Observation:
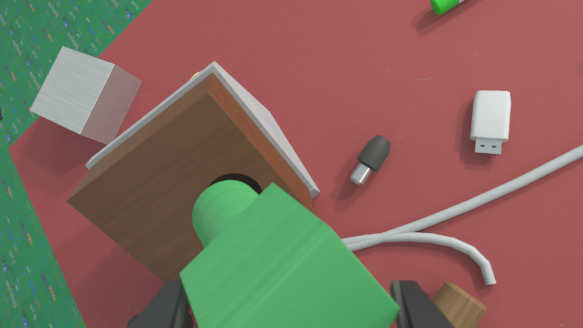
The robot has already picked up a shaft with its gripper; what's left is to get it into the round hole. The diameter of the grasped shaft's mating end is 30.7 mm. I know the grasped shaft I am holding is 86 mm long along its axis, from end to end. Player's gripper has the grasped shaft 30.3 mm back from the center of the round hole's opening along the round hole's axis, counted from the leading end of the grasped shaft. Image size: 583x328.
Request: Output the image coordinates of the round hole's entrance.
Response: [234, 199]
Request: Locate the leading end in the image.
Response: [225, 211]
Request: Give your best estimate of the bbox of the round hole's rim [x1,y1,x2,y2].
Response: [204, 173, 263, 224]
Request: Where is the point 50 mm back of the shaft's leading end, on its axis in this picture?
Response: [267, 265]
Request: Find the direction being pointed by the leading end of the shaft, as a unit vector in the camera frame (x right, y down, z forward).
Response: [-0.42, -0.26, 0.87]
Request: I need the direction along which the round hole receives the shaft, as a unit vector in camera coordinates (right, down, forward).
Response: [-0.13, -0.42, 0.90]
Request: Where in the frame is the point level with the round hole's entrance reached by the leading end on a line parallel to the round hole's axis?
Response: [227, 180]
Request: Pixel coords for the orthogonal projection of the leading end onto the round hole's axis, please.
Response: [234, 232]
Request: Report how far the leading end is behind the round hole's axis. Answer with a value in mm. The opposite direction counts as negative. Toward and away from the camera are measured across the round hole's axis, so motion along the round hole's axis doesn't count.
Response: -11.0
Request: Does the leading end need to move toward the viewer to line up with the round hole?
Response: No
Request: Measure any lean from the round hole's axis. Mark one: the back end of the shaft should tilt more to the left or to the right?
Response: left
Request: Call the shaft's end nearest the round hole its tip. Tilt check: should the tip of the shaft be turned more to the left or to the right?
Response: right
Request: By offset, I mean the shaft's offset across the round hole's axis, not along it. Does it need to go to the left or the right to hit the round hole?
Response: right
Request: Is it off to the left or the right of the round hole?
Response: left
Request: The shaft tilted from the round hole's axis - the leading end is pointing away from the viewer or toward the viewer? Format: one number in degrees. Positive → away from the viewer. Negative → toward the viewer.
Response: 9.4
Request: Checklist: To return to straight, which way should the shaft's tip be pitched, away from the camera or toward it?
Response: The tip should be pitched 9.4° toward the camera.
